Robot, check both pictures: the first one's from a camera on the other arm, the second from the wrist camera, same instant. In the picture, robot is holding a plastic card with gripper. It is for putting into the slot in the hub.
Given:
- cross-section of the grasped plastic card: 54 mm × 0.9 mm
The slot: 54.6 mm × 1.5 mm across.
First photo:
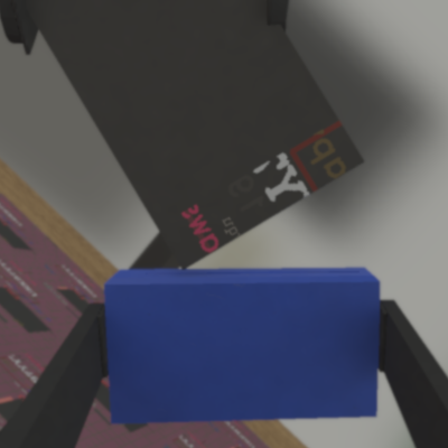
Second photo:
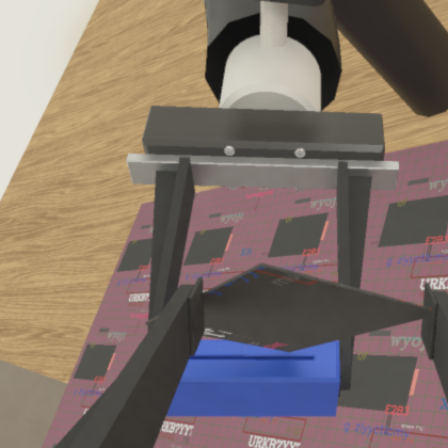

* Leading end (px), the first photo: (274, 215)
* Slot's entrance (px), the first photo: (254, 272)
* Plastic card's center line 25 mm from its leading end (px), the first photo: (223, 133)
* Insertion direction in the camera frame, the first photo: [0.00, 0.98, 0.20]
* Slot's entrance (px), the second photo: (239, 357)
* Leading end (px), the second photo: (221, 338)
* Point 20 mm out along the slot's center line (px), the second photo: (234, 332)
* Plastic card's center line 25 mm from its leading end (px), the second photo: (252, 327)
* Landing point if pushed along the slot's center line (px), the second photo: (225, 355)
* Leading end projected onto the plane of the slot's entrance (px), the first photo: (274, 272)
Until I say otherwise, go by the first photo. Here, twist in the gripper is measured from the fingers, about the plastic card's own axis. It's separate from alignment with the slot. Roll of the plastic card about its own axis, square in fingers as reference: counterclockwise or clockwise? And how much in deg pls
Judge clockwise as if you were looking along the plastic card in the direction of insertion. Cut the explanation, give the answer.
5 degrees clockwise
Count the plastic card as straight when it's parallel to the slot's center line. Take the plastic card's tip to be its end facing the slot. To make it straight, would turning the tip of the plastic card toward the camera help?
No
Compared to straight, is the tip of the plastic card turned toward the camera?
Yes
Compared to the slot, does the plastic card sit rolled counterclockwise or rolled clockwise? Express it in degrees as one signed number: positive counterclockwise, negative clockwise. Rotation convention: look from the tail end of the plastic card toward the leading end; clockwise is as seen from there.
-1
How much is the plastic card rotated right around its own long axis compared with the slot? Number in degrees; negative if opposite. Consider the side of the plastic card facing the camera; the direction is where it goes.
-1
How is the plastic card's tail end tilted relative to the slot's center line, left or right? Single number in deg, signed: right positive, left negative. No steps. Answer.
-31
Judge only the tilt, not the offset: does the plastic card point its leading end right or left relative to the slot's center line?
Right
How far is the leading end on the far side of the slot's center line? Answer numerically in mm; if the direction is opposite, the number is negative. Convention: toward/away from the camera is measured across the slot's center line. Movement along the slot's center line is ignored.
-0.4
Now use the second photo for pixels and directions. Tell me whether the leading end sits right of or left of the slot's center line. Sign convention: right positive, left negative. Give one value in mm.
-4.8
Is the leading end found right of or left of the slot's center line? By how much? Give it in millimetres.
4.8 mm left
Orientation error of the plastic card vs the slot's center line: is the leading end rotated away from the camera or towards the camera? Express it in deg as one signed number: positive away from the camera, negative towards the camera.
+24
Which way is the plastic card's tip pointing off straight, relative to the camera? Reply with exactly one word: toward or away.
away
